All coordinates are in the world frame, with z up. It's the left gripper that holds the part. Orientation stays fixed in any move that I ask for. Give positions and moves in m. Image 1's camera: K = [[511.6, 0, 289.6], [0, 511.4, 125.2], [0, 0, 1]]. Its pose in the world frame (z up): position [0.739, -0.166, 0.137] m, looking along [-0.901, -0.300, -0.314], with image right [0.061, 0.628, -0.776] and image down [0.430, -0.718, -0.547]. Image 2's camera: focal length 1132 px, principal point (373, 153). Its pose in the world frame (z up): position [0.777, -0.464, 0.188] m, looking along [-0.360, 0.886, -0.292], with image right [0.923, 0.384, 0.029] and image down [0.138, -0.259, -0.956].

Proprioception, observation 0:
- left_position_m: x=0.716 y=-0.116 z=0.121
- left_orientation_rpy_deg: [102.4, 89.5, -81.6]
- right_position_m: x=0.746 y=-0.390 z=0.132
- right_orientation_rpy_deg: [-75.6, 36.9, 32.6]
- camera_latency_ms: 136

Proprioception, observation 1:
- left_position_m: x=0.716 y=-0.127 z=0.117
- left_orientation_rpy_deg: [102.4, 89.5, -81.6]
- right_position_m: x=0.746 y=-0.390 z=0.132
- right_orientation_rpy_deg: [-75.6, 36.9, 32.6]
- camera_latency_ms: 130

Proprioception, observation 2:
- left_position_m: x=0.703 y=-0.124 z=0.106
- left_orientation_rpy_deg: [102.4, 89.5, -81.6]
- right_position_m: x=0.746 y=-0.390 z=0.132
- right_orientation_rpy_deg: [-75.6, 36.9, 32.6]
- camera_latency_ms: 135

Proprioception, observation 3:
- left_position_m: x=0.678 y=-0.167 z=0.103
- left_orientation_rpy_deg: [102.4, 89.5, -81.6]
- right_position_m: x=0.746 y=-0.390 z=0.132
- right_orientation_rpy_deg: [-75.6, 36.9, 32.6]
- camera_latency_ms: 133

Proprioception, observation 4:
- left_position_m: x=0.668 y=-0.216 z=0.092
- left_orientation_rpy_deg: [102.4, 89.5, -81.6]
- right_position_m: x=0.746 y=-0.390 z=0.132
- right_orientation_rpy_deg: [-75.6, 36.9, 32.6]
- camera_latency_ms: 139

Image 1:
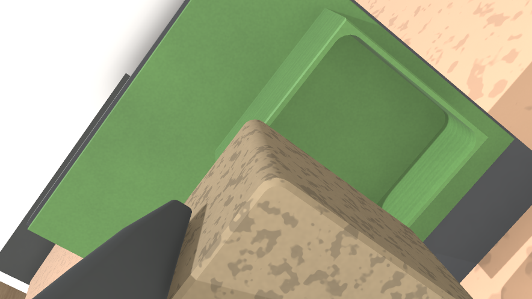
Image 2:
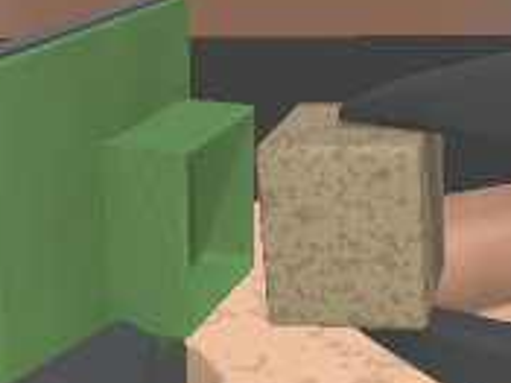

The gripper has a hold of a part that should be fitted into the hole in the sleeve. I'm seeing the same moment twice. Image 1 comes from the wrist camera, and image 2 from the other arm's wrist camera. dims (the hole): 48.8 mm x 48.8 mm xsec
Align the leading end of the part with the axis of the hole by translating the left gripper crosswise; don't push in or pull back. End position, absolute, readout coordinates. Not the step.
x=0.664 y=-0.192 z=0.079
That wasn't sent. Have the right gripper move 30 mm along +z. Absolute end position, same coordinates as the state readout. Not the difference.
x=0.746 y=-0.390 z=0.162
